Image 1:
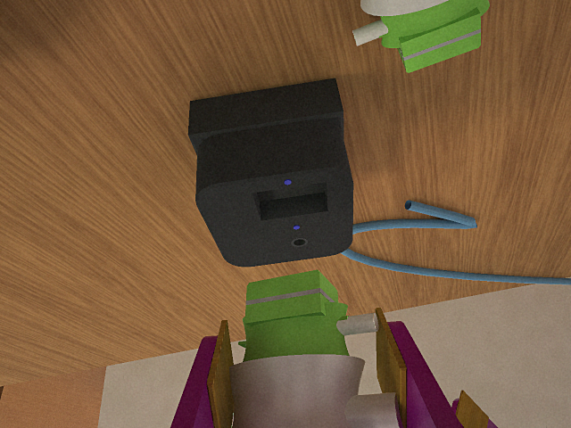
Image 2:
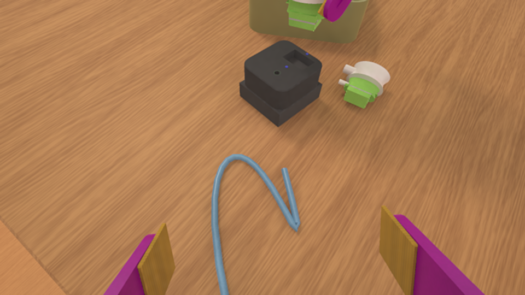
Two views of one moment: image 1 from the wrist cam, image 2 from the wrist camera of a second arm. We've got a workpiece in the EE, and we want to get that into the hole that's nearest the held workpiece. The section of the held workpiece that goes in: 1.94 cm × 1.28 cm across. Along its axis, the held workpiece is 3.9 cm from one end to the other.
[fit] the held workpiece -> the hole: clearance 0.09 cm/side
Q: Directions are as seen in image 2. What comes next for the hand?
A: Swing the workpiece's rear end 5° to the right, pivoting on its tip. Turn it 18° clockwise, as seen from its rear end. Move the workpiece 3.8 mm nearer to the camera. Then slide it straight in.

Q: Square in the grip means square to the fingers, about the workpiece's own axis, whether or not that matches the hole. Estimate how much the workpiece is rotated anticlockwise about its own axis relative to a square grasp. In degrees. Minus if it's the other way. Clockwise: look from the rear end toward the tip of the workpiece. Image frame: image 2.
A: 22
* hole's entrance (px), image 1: (291,202)
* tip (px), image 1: (292,285)
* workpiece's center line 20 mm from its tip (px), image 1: (293,366)
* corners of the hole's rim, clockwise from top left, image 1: (251,192), (326,182), (328,211), (260,220)
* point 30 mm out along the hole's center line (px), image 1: (302,296)
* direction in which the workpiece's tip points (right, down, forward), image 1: [0.00, -0.85, 0.53]
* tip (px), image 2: (304,24)
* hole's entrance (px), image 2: (298,59)
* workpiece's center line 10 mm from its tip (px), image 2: (305,10)
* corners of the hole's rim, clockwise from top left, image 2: (282,56), (294,49), (314,62), (302,70)
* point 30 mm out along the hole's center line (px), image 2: (304,24)
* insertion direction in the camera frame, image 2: [-0.04, 0.57, 0.82]
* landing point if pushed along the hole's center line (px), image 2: (299,56)
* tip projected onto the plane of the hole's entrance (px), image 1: (283,197)
